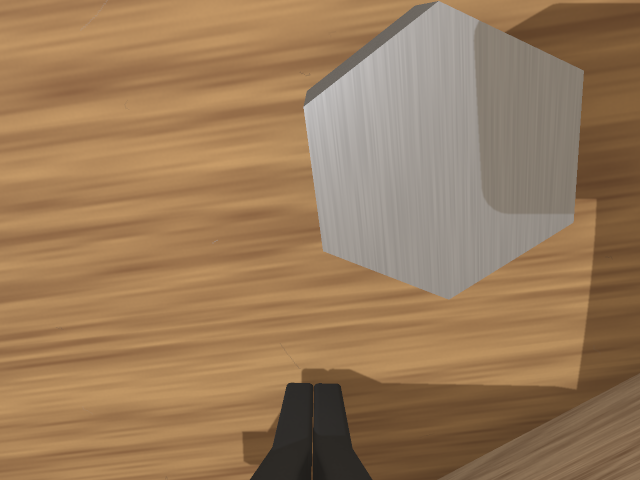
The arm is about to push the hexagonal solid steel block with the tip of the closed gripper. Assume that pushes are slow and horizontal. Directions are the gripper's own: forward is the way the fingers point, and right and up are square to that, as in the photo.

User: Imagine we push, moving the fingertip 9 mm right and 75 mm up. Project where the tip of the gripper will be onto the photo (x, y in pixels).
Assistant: [358, 145]

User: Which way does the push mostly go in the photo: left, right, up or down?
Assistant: up

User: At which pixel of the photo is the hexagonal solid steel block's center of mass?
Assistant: [432, 152]

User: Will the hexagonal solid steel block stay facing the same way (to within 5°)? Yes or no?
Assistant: No
